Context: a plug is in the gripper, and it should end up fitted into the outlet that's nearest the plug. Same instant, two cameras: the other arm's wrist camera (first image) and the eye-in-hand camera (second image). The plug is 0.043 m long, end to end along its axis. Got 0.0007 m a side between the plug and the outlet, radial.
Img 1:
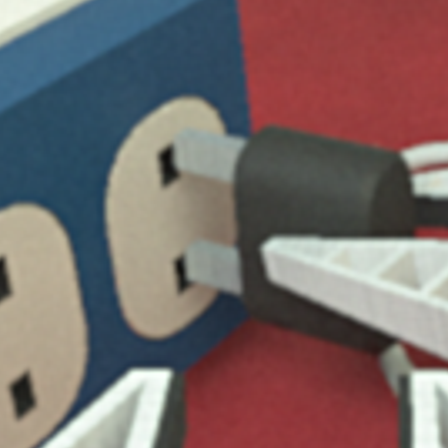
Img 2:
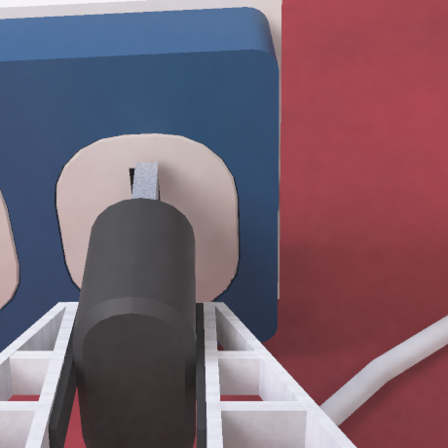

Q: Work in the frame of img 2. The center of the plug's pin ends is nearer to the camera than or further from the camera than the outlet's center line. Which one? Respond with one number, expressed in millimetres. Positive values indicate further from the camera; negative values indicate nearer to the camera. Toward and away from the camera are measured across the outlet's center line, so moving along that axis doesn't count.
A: -3.7
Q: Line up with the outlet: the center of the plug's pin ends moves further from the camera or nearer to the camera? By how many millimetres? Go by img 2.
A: 3.7 mm further
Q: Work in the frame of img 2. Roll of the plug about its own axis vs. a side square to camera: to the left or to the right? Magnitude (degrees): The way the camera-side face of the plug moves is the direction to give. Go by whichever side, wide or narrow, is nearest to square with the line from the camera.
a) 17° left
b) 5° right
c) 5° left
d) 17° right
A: c
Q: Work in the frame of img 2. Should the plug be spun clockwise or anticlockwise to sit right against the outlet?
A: anticlockwise
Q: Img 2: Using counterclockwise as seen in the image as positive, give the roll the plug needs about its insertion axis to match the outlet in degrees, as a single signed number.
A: 3
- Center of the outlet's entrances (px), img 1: [176, 219]
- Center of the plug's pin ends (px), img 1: [185, 203]
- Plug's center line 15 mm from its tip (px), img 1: [253, 221]
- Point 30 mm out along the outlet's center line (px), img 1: [315, 255]
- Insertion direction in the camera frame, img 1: [-0.85, -0.17, 0.49]
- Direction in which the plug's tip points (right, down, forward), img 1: [-0.86, -0.18, 0.49]
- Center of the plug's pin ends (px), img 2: [148, 223]
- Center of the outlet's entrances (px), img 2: [149, 231]
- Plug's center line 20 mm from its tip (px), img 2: [143, 293]
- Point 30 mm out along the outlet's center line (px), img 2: [141, 340]
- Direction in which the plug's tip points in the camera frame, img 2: [0.00, -0.54, 0.84]
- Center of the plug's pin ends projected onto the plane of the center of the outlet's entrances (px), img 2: [149, 216]
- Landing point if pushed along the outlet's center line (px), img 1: [174, 201]
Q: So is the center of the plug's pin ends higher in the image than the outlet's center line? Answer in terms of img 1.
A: Yes
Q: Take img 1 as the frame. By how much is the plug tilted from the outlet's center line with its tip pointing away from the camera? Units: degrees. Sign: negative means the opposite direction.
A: 0
